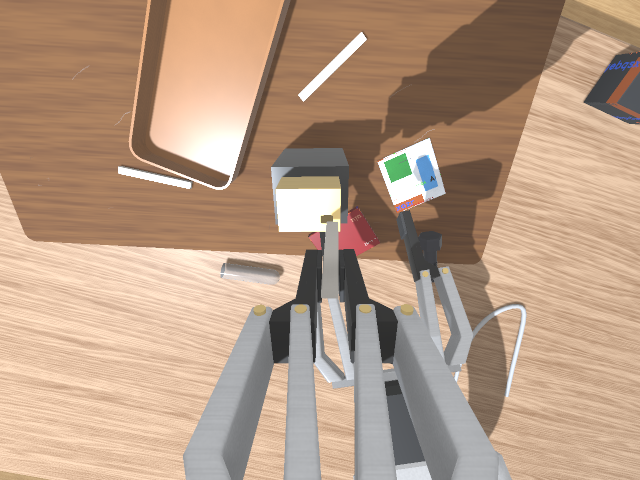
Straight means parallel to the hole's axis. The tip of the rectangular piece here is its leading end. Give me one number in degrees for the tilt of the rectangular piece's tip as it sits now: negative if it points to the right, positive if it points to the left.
-2.4°

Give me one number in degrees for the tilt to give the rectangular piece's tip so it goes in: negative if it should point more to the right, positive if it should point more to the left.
+2.4°

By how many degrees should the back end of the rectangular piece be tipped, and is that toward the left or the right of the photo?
2.4°, toward the right.

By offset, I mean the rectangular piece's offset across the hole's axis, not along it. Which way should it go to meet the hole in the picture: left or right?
Left

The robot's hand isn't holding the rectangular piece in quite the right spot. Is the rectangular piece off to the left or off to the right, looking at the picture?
It's off to the right.
